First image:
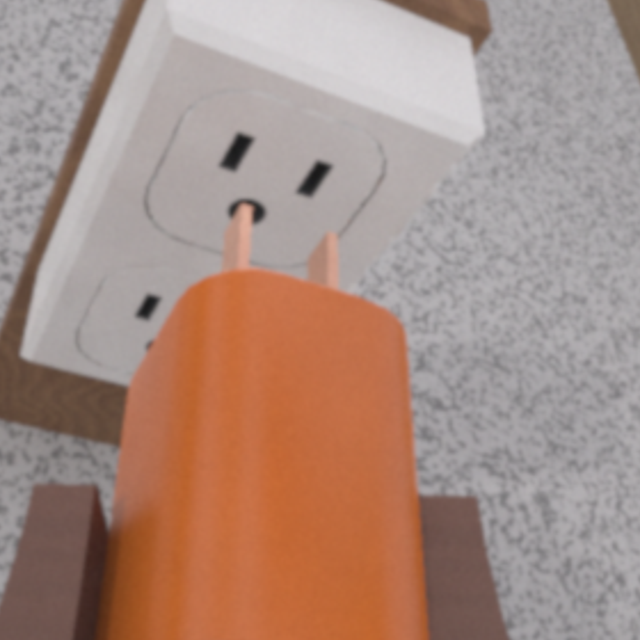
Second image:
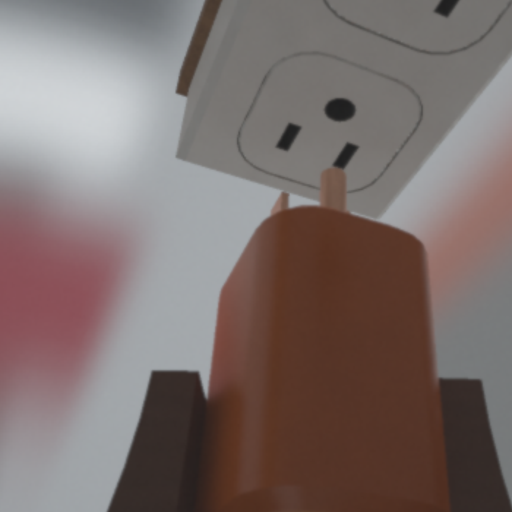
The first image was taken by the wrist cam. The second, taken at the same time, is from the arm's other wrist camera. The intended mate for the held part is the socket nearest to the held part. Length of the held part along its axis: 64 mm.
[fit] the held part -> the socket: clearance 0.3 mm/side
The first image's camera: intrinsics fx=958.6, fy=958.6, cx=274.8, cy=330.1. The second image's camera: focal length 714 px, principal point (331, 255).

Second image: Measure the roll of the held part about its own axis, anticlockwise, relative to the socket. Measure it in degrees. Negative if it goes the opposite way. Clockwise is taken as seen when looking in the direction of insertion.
0.6
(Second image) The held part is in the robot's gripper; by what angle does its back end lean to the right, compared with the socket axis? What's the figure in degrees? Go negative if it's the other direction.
0.2
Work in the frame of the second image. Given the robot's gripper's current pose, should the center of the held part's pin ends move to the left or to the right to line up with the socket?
Right
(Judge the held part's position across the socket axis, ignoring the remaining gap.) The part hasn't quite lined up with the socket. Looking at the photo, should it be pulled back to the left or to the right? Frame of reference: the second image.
It should be pulled back to the right.
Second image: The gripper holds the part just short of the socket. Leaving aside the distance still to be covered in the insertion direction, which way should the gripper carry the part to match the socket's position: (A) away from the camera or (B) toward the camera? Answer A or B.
B
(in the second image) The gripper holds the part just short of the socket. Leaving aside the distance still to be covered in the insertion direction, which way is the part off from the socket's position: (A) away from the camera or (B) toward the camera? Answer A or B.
A
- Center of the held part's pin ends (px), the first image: (266, 253)
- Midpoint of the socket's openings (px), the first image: (262, 188)
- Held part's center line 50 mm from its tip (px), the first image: (252, 594)
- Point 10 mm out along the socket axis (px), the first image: (260, 237)
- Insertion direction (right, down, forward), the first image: [0.02, -0.80, 0.59]
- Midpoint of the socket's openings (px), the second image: (327, 130)
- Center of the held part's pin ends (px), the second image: (320, 193)
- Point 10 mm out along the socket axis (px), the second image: (326, 167)
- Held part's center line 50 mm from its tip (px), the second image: (314, 449)
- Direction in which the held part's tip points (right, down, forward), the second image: [0.01, -0.81, 0.59]
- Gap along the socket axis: 15 mm
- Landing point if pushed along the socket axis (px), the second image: (322, 137)
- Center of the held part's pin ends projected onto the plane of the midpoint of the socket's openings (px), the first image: (268, 178)
